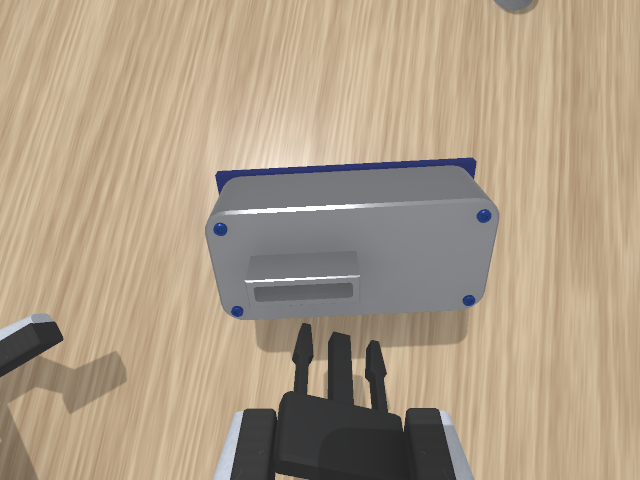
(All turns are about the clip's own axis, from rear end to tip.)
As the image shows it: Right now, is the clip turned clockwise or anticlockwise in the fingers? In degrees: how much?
Clockwise, 20°

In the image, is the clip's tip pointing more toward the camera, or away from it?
Away
